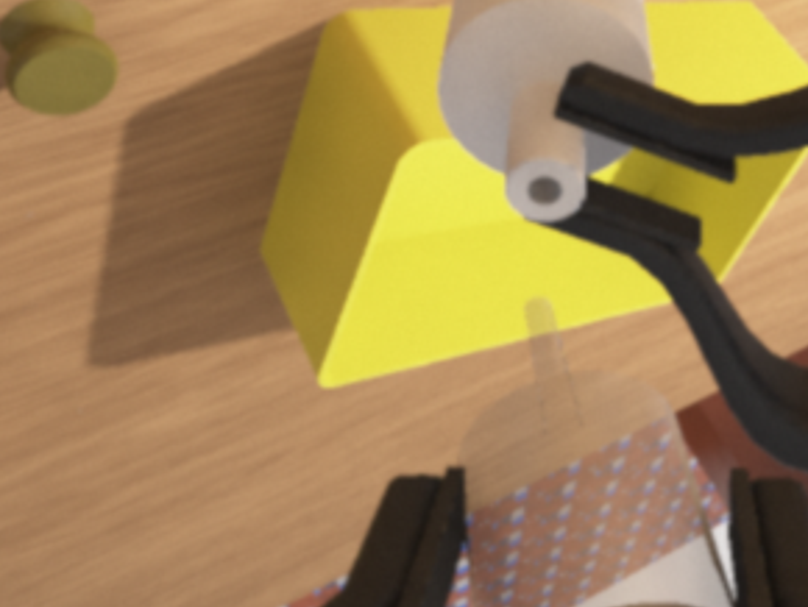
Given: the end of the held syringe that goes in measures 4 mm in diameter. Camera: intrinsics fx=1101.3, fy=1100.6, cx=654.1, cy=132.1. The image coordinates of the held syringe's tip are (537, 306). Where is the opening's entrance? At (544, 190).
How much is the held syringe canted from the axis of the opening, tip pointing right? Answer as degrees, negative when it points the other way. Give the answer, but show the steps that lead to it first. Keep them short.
Tip at (537, 306)
30 mm back along its center line: (584, 524)
If it were straight, that would be at (530, 521)
The difference has a component of 54.4 px right
At about 10.73 px/mm, that's 54.4 / 10.73 = 5.1 mm
Its rear end leans asin(5.1 / 30) = 10° that way, so its tip points left
So: -10
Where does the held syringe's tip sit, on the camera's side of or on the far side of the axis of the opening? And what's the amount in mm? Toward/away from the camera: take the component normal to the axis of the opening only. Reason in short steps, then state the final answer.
Tip at (537, 306), opening at (544, 190)
Gap along the axis ≈ 19.2 mm
Pushed straight in, it lands at (540, 208)
Its miss has a component of 17.4 px away from the camera
Scale that way ≈ 6.25 px/mm
Offset = 17.4 / 6.25 = 2.8 mm
So: 2.8 mm to the far side
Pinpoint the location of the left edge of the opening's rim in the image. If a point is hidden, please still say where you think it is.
(527, 190)
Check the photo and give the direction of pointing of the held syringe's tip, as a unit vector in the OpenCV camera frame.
[-0.23, -0.56, 0.80]
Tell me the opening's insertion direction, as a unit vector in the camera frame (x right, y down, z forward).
[-0.07, -0.54, 0.84]
